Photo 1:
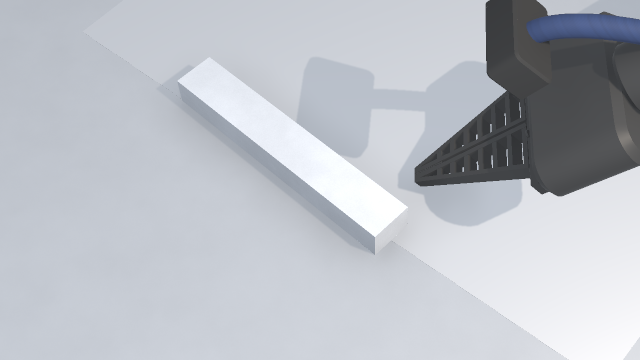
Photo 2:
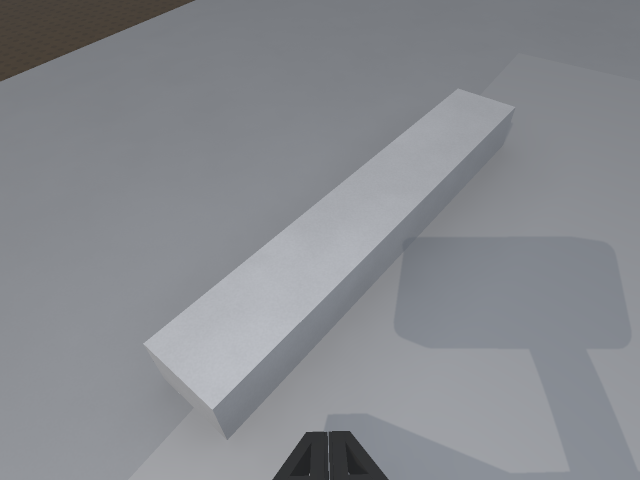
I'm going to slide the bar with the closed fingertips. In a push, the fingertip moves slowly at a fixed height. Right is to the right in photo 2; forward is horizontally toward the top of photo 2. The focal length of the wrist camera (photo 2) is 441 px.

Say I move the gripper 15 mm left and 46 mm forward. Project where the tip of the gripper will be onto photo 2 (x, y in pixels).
[283, 308]

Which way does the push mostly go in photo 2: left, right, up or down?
up

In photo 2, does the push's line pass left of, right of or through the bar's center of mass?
Left of it

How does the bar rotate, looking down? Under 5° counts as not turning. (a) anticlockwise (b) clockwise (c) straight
b
